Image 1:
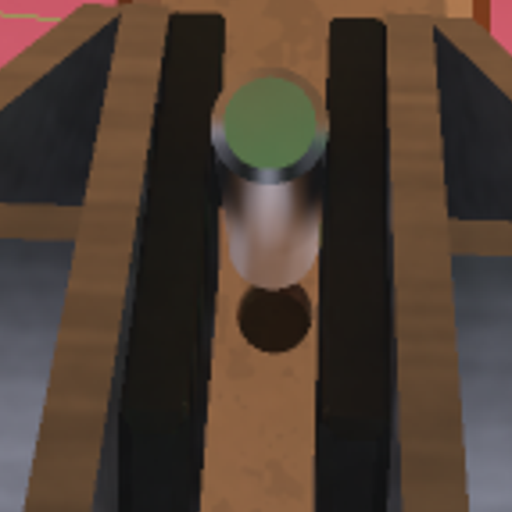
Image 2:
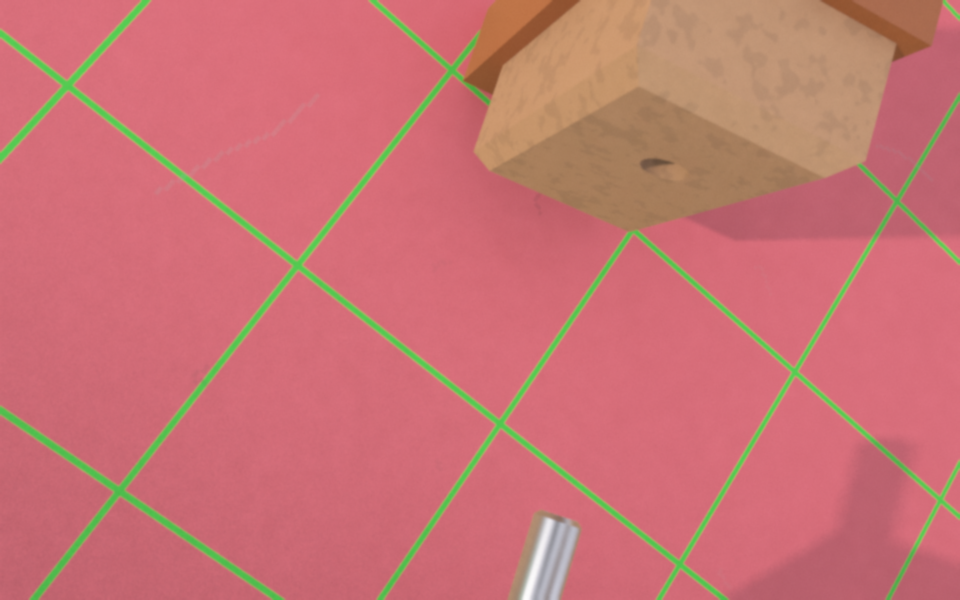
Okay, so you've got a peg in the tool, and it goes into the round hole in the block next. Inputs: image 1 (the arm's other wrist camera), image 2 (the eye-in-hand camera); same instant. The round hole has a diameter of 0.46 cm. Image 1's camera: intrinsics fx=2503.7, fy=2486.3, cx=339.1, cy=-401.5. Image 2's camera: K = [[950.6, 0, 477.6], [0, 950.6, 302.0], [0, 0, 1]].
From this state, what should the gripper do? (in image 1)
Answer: It's lined up and straight, so push it straight in.
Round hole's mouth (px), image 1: (274, 314)
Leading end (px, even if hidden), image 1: (273, 245)
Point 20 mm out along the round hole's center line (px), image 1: (273, 274)
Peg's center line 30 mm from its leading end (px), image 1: (270, 140)
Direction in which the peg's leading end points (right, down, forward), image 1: [-0.02, 0.37, 0.93]
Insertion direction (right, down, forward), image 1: [-0.02, 0.37, 0.93]
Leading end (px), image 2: (559, 515)
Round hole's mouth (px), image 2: (664, 169)
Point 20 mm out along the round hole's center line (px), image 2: (601, 376)
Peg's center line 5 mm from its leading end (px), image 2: (542, 573)
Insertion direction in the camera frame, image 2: [0.31, -0.93, 0.17]
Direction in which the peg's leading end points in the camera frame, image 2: [0.31, -0.93, 0.17]
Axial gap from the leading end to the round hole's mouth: 33 mm
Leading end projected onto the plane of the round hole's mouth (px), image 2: (664, 169)
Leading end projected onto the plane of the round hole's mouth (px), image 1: (274, 314)
